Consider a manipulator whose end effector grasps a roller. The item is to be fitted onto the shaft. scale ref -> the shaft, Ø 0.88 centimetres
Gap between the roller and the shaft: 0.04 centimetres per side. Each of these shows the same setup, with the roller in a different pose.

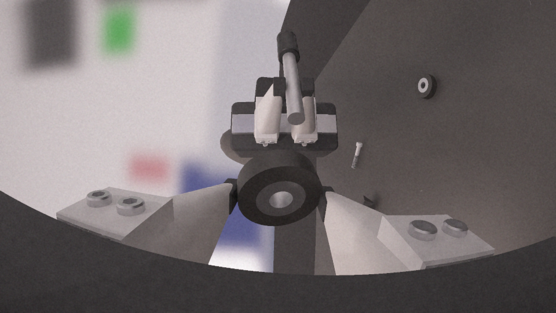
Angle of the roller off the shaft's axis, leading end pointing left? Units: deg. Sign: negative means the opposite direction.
9
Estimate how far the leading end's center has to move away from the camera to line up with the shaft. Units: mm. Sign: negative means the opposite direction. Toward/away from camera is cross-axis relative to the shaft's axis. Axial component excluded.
-7
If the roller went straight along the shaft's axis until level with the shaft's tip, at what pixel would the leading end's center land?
[275, 130]
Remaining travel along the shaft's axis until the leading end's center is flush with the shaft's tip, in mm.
30 mm

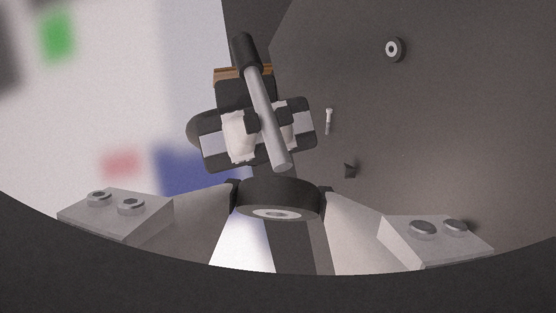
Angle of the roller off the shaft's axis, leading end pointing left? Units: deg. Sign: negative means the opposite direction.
-21
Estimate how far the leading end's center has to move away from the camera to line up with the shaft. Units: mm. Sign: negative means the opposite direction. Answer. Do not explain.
-2
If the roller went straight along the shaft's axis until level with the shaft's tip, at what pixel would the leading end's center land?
[274, 172]
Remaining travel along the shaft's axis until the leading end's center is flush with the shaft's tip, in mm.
8 mm

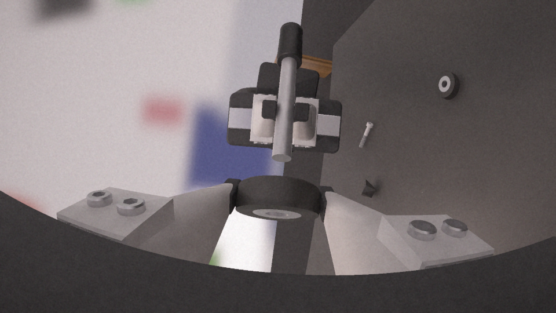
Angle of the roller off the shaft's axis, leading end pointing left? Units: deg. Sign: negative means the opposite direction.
0
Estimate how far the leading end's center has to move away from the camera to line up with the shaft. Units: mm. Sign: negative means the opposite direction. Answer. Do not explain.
0
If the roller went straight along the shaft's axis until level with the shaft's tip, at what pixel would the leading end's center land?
[281, 158]
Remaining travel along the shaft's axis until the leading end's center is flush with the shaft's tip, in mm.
14 mm

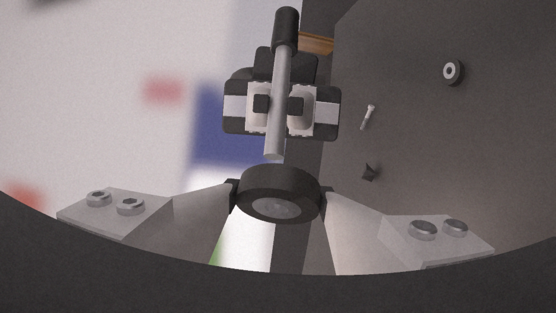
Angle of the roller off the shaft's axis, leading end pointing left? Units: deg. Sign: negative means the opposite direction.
-4
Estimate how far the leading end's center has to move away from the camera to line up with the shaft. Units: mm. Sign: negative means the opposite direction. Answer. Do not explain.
-3
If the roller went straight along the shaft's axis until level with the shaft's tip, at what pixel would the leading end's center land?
[282, 160]
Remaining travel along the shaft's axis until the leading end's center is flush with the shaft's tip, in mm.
11 mm

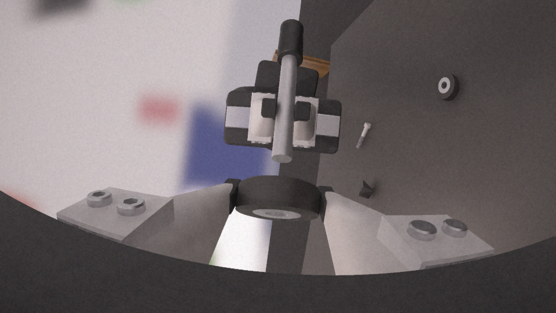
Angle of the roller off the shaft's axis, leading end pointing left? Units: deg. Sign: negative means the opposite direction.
0
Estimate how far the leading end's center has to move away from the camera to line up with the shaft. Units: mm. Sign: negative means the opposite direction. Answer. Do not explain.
-4
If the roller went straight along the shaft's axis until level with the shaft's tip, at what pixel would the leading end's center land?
[281, 162]
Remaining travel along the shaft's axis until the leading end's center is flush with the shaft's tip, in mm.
12 mm

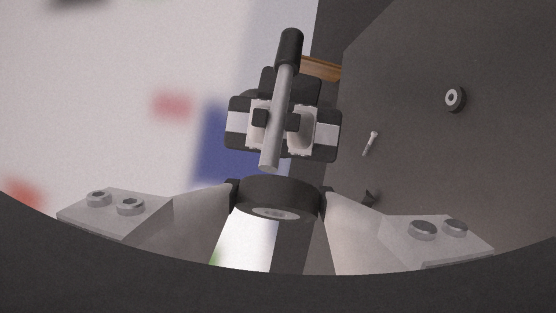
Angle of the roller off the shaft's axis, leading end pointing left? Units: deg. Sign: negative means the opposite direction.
0
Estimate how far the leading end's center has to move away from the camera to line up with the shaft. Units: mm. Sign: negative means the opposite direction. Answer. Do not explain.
1
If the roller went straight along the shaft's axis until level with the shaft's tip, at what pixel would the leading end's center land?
[282, 171]
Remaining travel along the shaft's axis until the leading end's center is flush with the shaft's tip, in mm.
8 mm

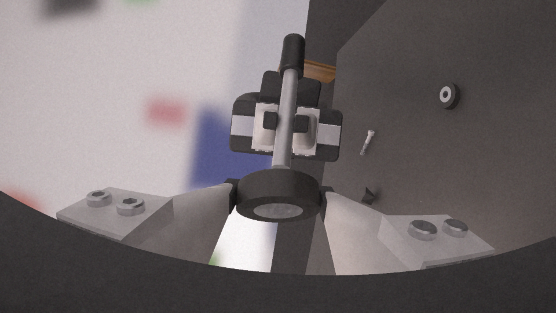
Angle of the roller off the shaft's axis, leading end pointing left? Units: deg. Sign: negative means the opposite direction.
6
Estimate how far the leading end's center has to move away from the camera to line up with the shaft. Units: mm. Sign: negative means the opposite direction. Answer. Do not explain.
6
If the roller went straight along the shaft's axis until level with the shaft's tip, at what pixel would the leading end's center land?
[280, 163]
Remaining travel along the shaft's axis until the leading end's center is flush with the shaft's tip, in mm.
11 mm

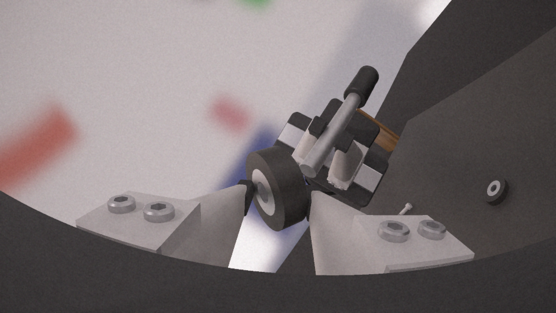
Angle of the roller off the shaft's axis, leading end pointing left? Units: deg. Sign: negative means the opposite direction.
-31
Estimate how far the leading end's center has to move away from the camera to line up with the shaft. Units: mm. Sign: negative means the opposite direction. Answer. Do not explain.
0
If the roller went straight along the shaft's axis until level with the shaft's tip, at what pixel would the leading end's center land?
[299, 165]
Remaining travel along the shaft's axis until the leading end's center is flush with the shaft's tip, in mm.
12 mm
